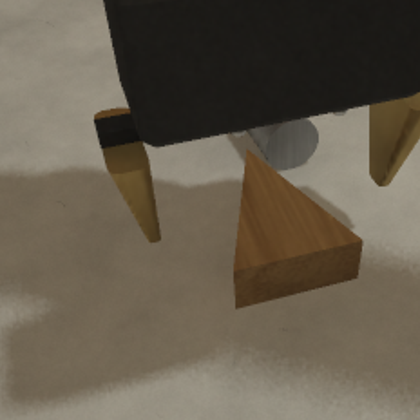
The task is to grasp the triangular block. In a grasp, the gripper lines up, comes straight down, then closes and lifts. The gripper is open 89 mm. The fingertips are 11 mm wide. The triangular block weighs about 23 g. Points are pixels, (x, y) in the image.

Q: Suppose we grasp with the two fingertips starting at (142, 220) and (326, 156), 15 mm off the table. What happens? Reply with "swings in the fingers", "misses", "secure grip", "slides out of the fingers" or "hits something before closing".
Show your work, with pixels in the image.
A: Way in: clear.
The fingers overlap it by 7 mm from their tips.
Width at the pads: 14 mm
Once gripped, the pads press on it about 20° from head-on.
Weight: about 23 g
Center of mass: (279, 234), 31 mm horizontally from the middle of where it's gripped
The pads can hold that.
Answer: secure grip
